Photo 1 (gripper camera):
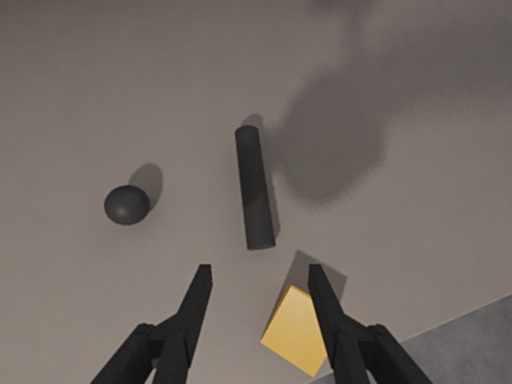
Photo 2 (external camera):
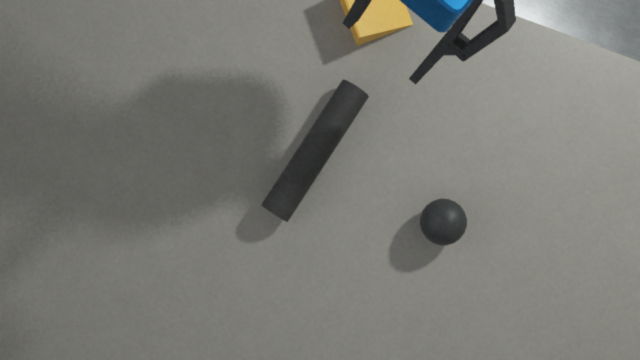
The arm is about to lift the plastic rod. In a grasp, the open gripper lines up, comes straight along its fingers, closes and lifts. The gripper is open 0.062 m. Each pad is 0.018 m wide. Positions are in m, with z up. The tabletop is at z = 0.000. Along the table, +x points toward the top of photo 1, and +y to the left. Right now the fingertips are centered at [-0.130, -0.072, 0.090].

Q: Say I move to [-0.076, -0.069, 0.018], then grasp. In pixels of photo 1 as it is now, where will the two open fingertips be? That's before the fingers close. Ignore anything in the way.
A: [227, 220] and [287, 220]

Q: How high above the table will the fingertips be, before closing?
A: 0.018 m

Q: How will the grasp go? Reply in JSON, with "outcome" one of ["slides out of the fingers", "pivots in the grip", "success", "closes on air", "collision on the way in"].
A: {"outcome": "success"}

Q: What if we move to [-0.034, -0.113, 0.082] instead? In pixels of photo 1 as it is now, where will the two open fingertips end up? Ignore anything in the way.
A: [272, 150] and [347, 150]

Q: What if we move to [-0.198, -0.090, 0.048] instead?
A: [242, 376] and [329, 377]
